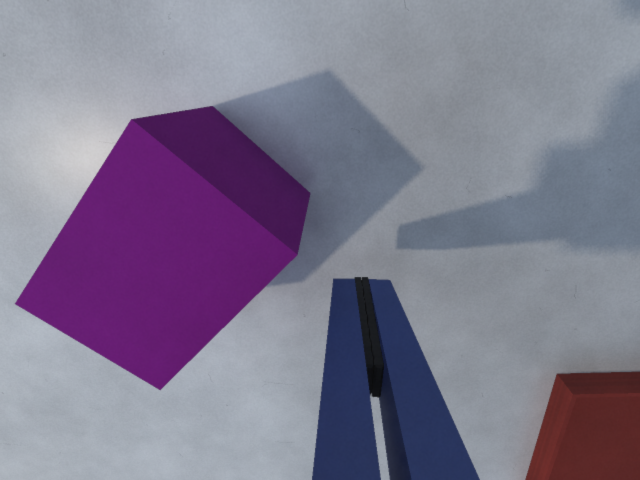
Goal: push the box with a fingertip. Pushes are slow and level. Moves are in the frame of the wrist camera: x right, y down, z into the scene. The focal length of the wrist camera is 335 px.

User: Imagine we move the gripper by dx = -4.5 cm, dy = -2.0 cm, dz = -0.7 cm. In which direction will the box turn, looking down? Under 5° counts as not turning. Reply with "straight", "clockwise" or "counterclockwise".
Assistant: counterclockwise
